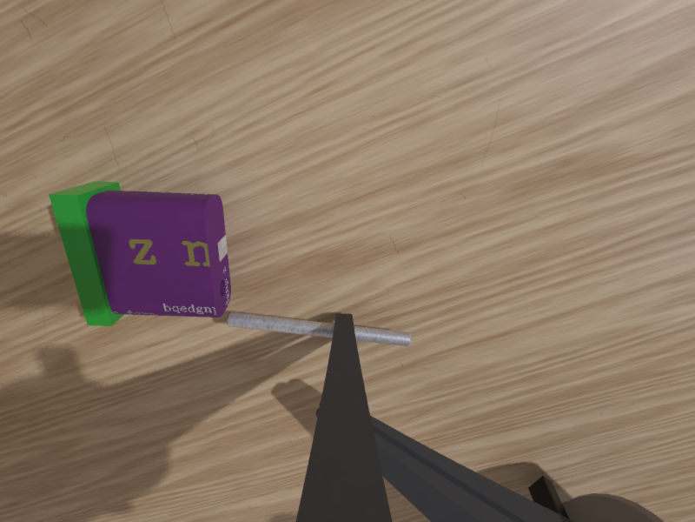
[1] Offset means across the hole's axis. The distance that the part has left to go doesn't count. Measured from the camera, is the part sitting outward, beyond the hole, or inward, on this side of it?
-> Outward
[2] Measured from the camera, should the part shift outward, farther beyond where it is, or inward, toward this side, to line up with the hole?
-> Inward
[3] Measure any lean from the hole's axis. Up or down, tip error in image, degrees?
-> Up 5°
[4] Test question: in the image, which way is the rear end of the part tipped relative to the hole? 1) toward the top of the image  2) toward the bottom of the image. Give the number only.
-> 2
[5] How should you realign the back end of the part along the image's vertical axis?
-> Tilt it up
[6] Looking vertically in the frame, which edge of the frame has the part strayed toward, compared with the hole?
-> The bottom edge
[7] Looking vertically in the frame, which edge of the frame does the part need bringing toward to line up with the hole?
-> The top edge
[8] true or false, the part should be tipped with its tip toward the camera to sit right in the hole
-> false
